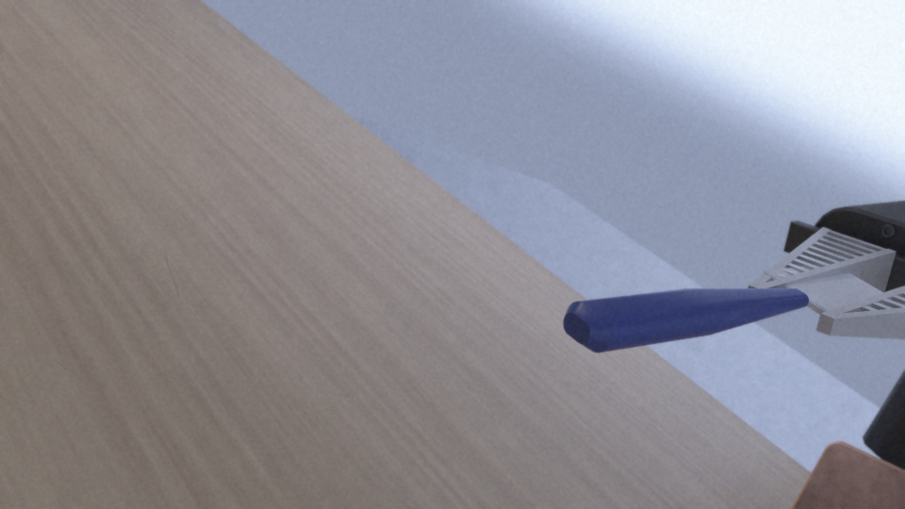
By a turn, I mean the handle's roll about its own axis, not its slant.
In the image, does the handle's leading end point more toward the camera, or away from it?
Toward

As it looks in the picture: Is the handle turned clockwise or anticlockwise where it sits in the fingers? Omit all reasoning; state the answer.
Clockwise

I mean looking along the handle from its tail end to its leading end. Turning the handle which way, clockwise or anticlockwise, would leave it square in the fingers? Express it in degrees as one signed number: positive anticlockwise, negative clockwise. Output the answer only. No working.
-9
